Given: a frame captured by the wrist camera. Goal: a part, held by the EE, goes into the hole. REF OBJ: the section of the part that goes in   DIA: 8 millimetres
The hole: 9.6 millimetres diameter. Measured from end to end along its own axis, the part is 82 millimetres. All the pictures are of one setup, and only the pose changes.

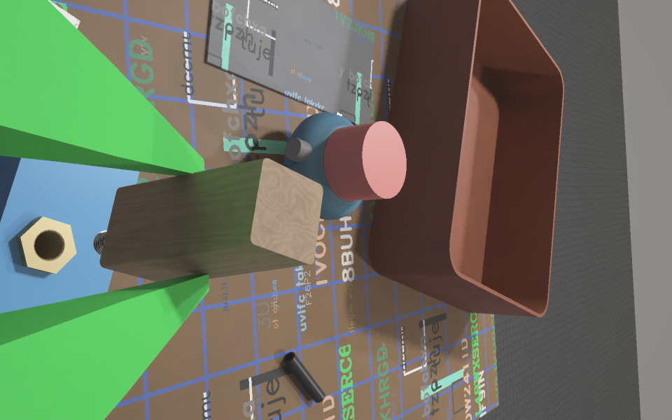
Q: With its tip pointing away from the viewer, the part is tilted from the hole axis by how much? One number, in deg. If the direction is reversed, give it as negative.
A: 2
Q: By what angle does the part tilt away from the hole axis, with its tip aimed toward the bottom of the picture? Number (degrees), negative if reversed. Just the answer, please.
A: 4
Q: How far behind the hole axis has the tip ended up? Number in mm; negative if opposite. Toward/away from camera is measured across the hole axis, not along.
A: 4
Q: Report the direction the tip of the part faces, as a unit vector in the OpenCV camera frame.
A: [-0.75, 0.12, 0.65]

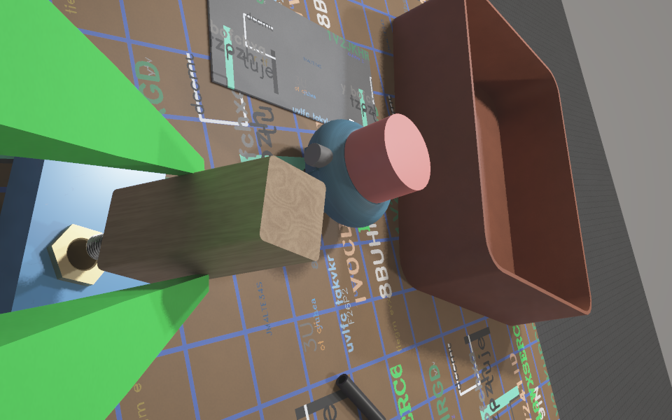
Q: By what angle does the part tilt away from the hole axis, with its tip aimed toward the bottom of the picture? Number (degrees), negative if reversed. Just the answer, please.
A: -6
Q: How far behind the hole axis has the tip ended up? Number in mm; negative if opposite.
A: 3
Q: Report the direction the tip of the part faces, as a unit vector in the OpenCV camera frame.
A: [-0.78, 0.14, 0.61]

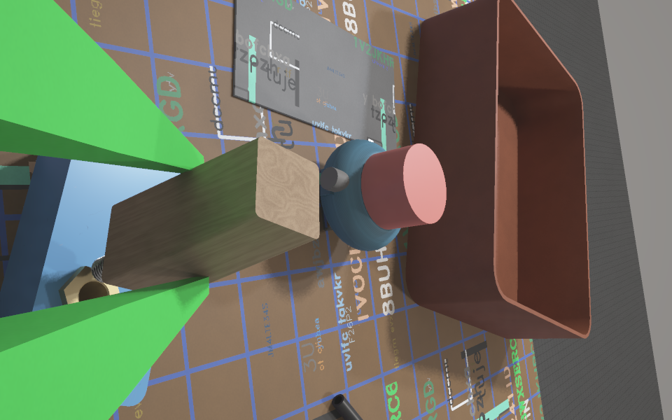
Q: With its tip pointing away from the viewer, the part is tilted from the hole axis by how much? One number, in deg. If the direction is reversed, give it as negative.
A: 0
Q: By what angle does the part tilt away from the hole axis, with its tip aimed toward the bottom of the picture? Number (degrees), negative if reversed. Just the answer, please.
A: 9
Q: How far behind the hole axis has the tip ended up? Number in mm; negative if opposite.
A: 2
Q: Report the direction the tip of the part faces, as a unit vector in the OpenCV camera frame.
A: [-0.75, 0.29, 0.60]

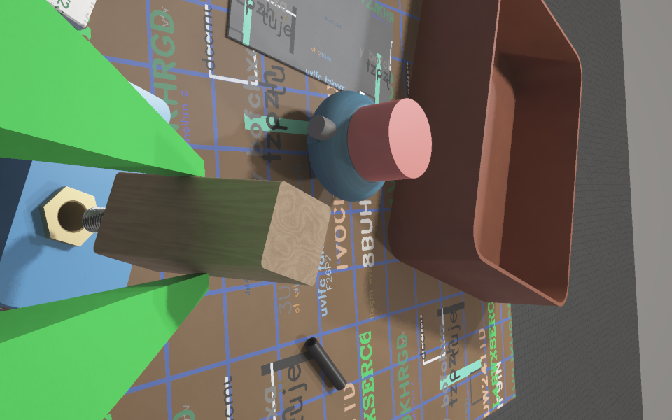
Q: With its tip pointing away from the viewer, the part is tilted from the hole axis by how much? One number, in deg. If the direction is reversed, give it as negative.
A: -2
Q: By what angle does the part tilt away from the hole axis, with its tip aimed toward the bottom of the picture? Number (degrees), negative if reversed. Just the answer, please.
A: -4
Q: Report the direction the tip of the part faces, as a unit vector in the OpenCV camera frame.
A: [-0.80, -0.03, 0.59]

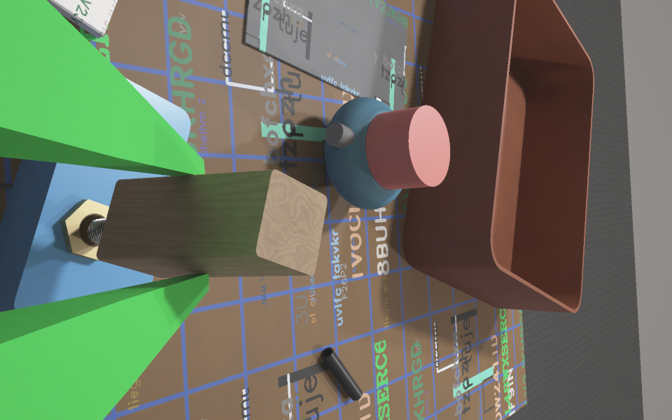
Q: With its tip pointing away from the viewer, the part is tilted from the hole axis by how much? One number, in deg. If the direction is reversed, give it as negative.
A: 0
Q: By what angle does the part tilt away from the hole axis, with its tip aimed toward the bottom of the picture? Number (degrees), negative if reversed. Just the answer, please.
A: 0
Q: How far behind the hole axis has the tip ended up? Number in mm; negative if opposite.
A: 0
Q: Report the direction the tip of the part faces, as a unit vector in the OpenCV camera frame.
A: [-0.78, 0.04, 0.63]

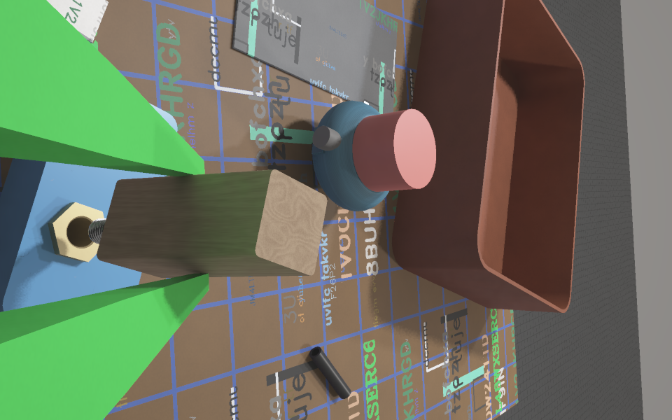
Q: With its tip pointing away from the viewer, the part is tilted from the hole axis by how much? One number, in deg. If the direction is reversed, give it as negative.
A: 0
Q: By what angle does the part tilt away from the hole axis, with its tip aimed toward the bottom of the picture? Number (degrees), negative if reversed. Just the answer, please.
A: 0
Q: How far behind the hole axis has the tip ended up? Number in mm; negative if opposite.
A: 0
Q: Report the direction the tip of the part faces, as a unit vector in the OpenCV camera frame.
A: [-0.78, 0.04, 0.63]

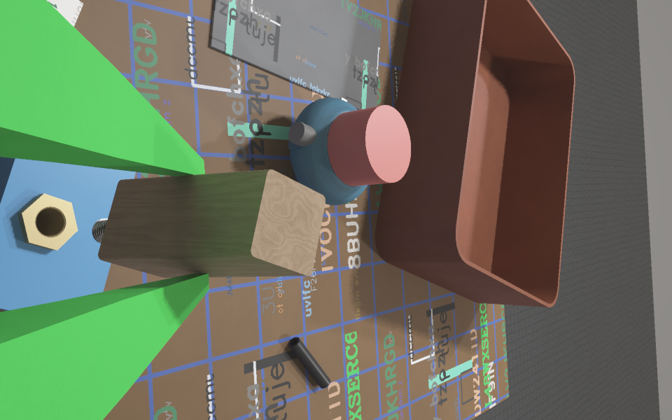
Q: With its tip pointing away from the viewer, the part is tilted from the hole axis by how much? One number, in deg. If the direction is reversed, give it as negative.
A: 0
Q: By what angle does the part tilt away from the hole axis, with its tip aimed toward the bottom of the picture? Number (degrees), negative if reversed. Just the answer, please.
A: 0
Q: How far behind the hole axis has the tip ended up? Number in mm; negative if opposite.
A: 3
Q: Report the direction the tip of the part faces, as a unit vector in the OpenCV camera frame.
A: [-0.76, 0.04, 0.65]

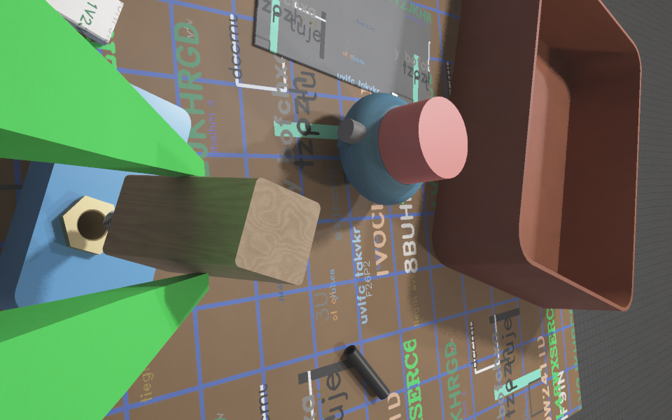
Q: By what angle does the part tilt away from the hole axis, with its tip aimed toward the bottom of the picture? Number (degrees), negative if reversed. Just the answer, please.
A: -5
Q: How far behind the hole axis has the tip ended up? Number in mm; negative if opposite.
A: 3
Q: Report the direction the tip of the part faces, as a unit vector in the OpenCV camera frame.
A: [-0.70, -0.01, 0.71]
